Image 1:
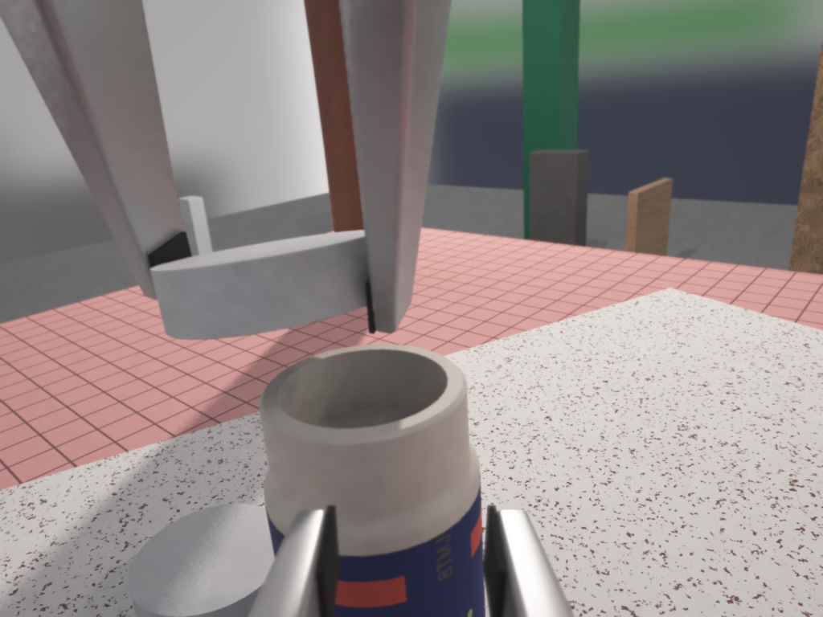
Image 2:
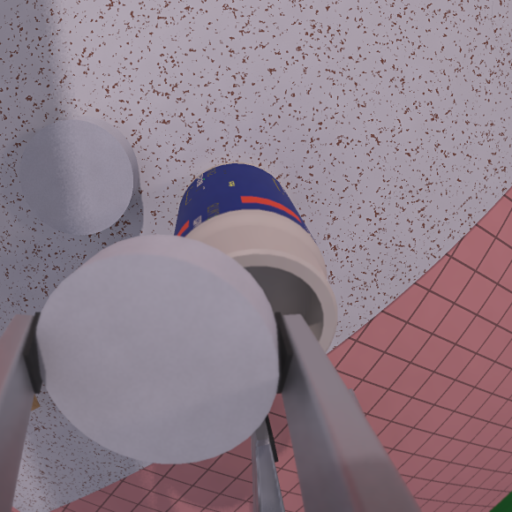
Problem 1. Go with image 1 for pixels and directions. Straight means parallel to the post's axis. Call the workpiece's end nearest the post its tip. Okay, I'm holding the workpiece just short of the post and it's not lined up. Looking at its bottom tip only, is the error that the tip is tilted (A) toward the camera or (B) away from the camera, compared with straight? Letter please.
A
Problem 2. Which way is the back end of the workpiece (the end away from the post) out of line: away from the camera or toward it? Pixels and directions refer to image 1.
Away from the camera
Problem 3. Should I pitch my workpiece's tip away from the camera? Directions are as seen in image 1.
Yes.
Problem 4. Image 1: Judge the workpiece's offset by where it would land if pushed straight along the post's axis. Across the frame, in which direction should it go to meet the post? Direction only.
right
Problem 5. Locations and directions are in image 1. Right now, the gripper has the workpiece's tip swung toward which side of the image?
Right
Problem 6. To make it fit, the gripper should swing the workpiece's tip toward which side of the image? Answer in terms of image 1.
Left
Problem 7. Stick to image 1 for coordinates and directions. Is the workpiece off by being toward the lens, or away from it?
Away from the lens, 17.3 mm.
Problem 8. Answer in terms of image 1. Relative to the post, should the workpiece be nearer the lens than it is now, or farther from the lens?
Nearer
